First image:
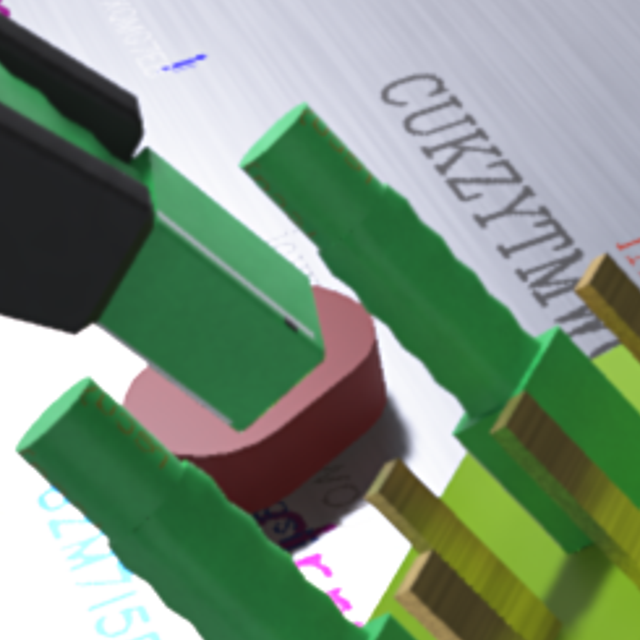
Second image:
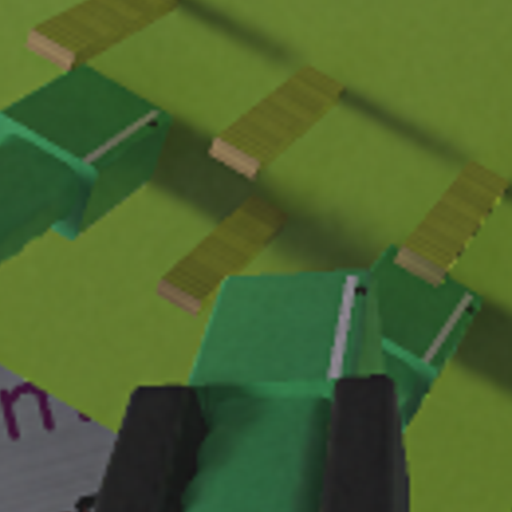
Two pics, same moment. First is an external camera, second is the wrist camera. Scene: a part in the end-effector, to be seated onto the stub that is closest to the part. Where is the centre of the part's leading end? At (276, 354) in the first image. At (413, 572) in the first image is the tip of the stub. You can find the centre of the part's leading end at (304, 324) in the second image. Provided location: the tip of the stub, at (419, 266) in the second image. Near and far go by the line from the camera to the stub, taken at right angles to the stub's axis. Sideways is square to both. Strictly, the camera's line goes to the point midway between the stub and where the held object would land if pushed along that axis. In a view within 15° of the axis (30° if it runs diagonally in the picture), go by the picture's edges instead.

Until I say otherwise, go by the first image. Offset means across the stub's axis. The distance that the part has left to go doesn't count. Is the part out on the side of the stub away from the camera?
Yes
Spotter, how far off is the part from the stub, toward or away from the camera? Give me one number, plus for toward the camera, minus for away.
-1.8 mm
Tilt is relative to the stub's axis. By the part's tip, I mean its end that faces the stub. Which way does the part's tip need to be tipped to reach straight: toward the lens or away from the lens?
Toward the lens, by 14°.
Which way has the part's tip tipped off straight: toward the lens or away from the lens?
Away from the lens, by 14°.
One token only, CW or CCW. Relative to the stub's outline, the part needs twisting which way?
CW
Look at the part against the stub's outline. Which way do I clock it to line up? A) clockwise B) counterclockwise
A
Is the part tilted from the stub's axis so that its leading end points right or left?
right
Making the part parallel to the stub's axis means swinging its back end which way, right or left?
right
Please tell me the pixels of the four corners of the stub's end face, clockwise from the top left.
(417, 556), (433, 548), (409, 589), (393, 597)
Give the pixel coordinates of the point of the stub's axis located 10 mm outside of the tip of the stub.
(339, 499)
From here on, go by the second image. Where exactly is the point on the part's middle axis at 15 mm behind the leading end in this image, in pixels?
(285, 407)
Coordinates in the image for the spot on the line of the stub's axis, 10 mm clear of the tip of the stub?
(389, 306)
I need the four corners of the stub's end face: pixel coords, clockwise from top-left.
(402, 245), (446, 270), (437, 287), (393, 261)
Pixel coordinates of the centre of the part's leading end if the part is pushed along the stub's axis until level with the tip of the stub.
(386, 227)
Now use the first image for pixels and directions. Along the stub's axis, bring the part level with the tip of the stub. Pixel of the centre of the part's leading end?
(448, 529)
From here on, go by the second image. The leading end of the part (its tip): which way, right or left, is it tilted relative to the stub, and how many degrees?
Left, 13°
